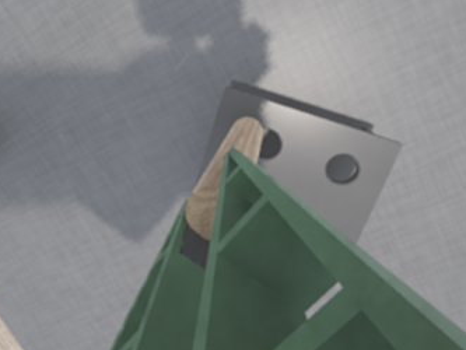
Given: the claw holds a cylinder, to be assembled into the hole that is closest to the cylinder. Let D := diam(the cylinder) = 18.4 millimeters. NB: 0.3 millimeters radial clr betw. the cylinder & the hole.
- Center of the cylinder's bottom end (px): (247, 132)

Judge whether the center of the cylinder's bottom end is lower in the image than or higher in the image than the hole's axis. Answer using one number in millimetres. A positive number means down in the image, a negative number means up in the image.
-8.3
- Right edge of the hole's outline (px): (281, 145)
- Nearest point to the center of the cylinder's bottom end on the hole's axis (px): (265, 146)
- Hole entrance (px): (265, 144)
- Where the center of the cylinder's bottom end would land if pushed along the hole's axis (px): (247, 130)
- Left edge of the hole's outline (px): (249, 144)

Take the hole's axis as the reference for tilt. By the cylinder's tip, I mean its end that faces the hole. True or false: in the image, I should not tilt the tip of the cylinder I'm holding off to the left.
False

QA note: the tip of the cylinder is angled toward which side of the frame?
Right
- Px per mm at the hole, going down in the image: 1.6
